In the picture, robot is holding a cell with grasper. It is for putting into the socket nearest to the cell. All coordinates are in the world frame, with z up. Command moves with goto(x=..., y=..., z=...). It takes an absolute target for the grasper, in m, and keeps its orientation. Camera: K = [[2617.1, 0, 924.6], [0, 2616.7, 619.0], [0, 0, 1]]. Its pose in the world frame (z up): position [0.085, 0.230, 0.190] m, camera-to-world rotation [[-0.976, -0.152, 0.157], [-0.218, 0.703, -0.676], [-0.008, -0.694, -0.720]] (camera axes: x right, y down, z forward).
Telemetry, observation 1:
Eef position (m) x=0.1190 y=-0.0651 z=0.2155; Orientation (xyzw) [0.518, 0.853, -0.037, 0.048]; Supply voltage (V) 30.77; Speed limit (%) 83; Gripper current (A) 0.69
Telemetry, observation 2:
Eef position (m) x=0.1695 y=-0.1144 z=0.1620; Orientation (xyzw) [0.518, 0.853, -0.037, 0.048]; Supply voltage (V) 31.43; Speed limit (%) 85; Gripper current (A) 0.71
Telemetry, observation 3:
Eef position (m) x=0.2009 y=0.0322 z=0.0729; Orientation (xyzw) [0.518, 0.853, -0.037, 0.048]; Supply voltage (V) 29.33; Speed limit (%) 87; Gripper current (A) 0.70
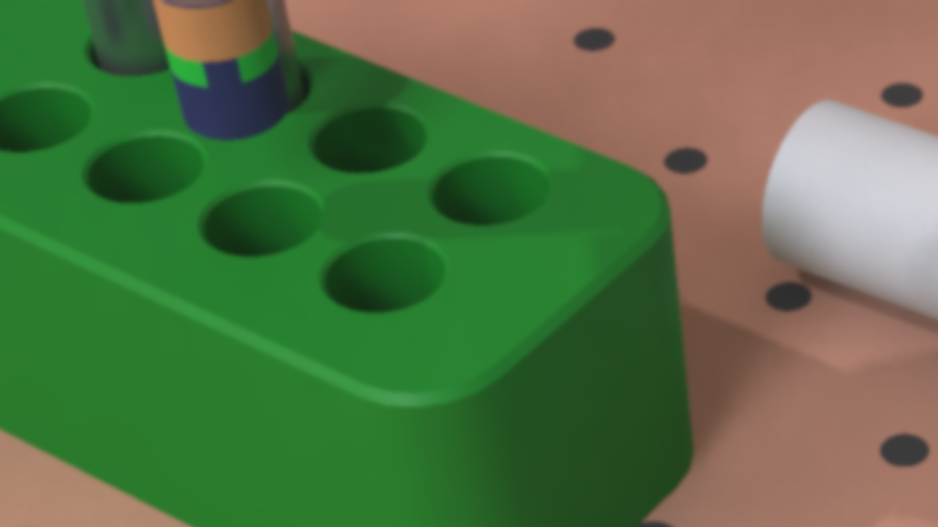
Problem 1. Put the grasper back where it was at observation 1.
goto(x=0.1190, y=-0.0651, z=0.2155)
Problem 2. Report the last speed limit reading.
87%
